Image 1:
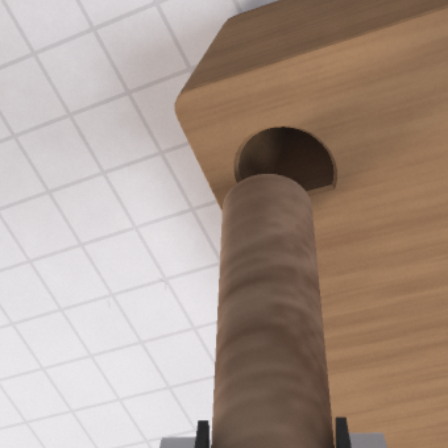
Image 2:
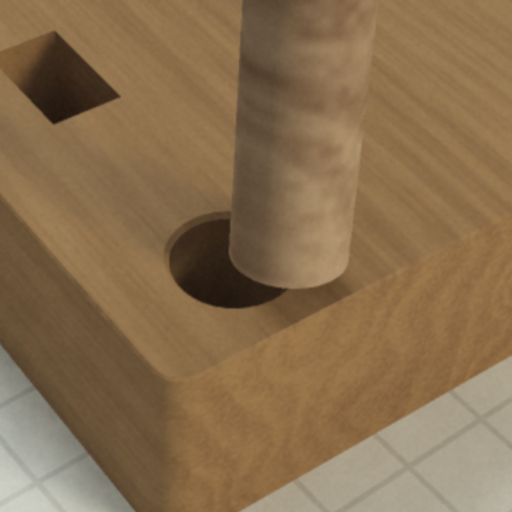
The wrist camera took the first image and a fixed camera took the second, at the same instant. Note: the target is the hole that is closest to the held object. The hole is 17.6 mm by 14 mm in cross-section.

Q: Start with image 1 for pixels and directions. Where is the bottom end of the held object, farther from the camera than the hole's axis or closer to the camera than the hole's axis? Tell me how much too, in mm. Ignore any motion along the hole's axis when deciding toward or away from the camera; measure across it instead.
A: 7.9 mm farther
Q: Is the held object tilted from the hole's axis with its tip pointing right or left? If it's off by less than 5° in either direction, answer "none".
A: left
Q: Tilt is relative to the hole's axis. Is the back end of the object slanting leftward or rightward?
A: It slants rightward.
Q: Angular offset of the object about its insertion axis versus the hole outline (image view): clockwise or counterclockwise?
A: counterclockwise
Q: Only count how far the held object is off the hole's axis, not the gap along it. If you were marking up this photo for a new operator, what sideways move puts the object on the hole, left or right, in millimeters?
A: Right, 0.7 mm
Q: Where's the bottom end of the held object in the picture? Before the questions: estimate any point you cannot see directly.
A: (267, 211)
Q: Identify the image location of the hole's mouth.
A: (285, 172)
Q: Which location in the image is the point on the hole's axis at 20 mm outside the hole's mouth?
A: (265, 230)
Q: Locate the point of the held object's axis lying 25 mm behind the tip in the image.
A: (269, 299)
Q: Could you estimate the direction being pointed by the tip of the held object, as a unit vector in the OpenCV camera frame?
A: [-0.01, -0.55, 0.83]
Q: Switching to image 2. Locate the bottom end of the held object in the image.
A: (288, 253)
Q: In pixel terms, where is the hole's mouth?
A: (231, 258)
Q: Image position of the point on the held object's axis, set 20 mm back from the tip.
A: (299, 124)
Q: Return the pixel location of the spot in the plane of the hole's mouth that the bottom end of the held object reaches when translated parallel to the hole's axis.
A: (287, 265)
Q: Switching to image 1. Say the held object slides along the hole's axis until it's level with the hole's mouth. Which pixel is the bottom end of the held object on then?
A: (269, 205)
